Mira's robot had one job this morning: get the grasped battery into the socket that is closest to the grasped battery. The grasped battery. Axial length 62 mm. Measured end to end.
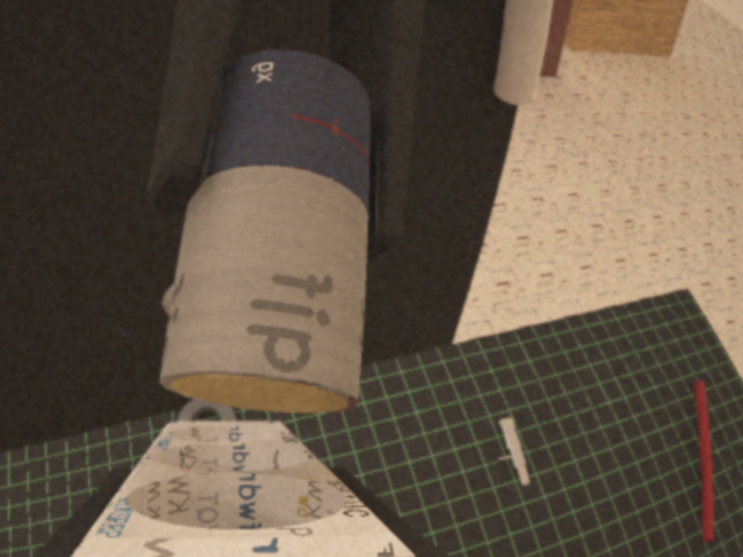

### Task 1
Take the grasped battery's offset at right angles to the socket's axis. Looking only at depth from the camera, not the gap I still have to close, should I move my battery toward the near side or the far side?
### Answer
Toward the near side.

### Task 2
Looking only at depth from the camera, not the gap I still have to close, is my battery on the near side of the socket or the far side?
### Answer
It's on the far side.

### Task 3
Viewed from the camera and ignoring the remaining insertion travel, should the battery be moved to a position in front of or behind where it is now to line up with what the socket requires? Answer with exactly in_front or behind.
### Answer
in_front

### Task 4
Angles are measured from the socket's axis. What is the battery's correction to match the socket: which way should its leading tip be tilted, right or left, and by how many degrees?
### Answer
Right, 6 degrees

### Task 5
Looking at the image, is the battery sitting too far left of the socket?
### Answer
No

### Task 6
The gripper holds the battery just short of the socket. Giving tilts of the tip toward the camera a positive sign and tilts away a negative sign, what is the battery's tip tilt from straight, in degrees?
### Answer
+14°

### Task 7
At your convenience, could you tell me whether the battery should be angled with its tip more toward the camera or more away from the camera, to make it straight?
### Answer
Away

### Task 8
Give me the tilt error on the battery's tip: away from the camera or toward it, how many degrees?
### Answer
Toward the camera, 14°
